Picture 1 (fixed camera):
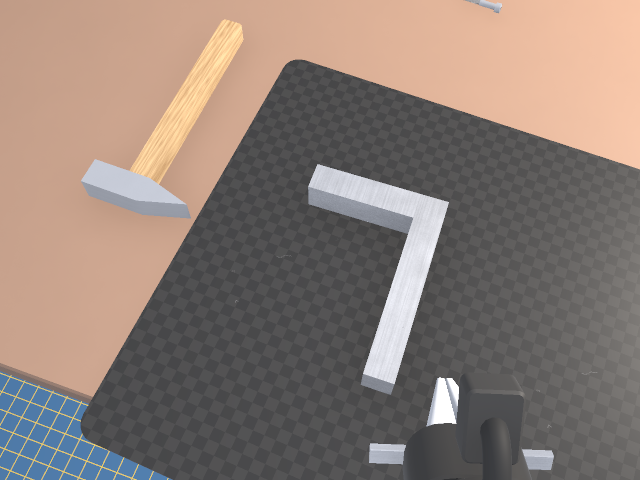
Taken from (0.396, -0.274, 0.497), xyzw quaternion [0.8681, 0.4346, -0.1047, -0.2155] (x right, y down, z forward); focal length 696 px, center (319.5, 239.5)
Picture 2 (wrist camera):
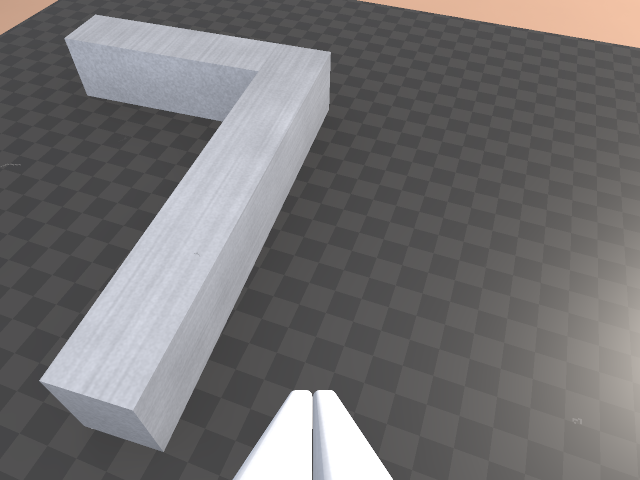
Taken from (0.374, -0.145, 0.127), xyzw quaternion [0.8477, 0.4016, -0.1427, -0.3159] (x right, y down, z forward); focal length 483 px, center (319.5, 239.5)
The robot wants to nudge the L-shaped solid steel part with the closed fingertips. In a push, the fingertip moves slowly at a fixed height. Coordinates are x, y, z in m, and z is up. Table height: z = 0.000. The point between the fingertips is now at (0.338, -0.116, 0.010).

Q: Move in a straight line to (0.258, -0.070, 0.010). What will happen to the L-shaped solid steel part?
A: It slides along with almost no turn.

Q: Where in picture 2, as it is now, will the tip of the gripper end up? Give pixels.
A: (275, 162)
